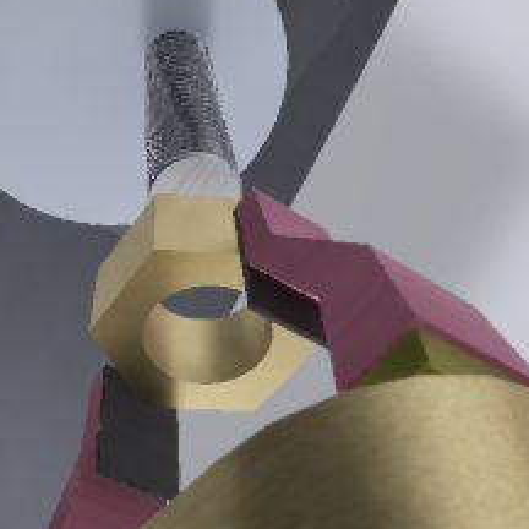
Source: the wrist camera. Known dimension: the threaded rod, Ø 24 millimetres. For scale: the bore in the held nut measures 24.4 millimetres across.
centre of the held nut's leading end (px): (204, 274)
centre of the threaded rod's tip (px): (195, 196)
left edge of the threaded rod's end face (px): (151, 202)
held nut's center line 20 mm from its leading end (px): (208, 335)
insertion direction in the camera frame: [-0.02, -0.42, 0.91]
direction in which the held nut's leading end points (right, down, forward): [0.02, -0.40, 0.92]
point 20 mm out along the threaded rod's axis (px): (201, 242)
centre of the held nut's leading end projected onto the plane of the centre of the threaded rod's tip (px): (194, 196)

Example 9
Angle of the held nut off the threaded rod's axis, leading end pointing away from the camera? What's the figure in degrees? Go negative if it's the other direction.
1.7

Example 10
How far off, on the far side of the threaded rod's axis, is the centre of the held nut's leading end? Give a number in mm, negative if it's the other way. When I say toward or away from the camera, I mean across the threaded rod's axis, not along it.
-0.1

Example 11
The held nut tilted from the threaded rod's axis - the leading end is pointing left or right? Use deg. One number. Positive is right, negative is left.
2.3
